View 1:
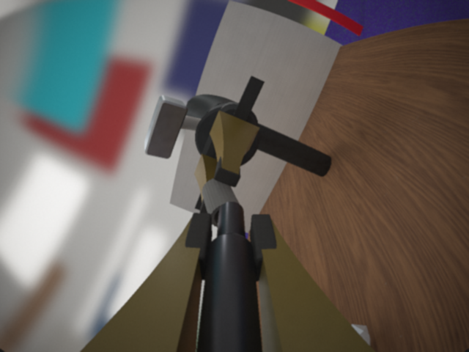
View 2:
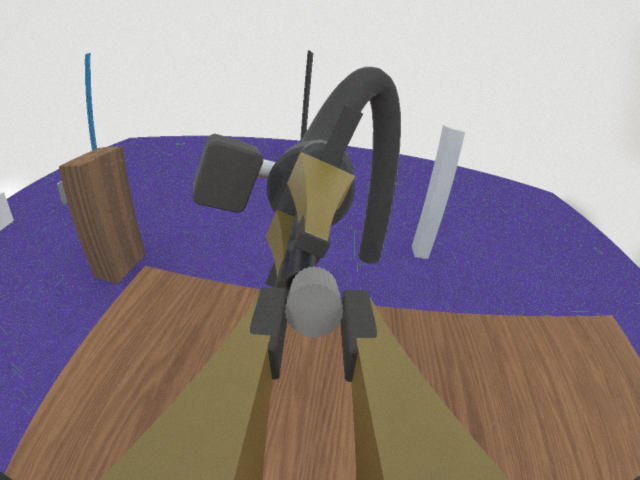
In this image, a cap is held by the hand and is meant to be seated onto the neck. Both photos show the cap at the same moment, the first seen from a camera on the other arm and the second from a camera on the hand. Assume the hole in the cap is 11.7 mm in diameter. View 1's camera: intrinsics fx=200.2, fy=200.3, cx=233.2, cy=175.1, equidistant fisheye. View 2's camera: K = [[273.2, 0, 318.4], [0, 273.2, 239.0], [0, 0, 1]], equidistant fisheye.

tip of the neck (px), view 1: (231, 211)
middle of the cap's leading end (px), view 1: (226, 216)
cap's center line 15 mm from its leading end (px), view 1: (218, 196)
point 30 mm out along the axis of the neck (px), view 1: (232, 180)
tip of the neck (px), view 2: (300, 284)
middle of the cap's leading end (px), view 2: (314, 288)
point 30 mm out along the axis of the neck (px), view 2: (293, 349)
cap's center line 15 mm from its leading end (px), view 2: (314, 304)
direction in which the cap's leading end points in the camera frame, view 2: [-0.01, -0.12, 0.99]
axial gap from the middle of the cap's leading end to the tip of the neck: 2.6 mm
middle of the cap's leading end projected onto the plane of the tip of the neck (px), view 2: (314, 284)
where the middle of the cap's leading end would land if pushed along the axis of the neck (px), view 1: (226, 219)

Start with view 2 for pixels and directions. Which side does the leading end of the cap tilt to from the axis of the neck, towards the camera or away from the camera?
away

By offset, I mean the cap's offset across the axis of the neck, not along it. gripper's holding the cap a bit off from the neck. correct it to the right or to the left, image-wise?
to the left

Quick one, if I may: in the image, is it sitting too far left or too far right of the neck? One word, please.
right
